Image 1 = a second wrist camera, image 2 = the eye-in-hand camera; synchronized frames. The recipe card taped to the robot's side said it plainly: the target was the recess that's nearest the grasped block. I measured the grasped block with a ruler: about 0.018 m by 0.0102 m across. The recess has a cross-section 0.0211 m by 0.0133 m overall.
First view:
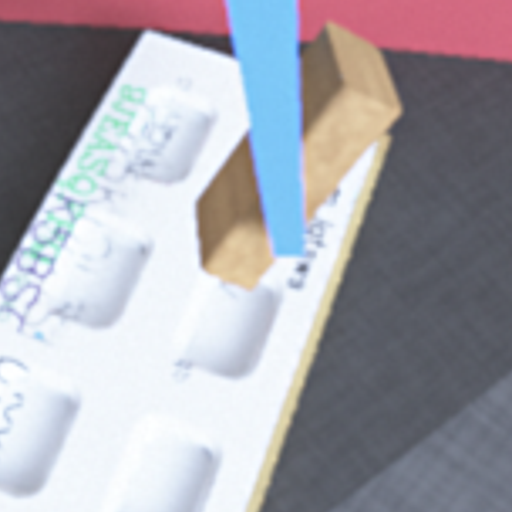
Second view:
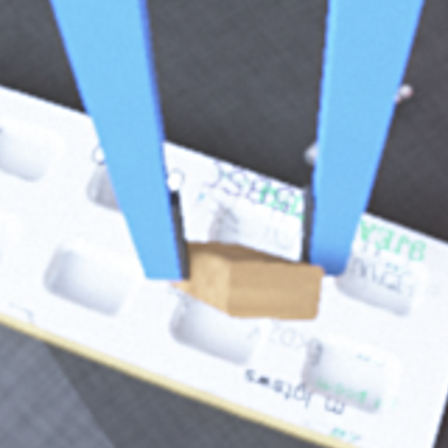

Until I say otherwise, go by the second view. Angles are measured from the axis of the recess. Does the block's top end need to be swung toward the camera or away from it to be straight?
The top end needs to be swung away from the camera.
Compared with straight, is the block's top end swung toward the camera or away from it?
The top end is swung toward the camera.
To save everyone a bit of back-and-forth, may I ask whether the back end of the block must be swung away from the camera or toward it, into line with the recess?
Away
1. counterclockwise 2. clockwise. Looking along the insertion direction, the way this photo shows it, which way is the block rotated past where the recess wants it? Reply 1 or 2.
1
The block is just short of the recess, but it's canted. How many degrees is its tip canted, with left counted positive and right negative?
+20°
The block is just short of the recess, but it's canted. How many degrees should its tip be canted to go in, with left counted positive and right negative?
-20°
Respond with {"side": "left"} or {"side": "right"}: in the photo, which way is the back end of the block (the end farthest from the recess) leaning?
{"side": "right"}
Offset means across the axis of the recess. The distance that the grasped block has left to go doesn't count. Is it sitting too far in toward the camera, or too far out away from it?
Too far out away from it
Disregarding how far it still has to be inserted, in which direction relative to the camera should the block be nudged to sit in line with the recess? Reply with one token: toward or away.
toward
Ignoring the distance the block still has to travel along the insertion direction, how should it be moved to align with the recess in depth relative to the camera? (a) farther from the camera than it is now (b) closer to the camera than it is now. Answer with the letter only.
b
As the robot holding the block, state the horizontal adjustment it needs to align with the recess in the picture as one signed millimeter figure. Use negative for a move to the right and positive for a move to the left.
-5 mm
